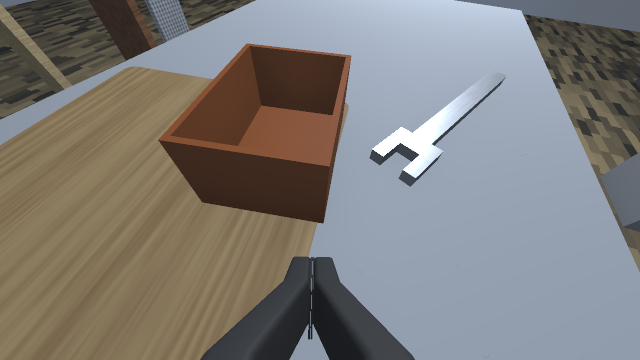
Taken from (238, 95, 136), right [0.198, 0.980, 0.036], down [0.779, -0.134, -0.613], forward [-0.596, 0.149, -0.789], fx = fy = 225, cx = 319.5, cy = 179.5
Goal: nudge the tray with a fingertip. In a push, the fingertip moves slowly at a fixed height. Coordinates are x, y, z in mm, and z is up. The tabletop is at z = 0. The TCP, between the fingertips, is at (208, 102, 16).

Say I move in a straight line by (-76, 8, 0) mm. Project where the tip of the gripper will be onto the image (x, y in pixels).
(304, 164)

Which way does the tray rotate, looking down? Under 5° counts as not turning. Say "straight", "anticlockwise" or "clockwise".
anticlockwise
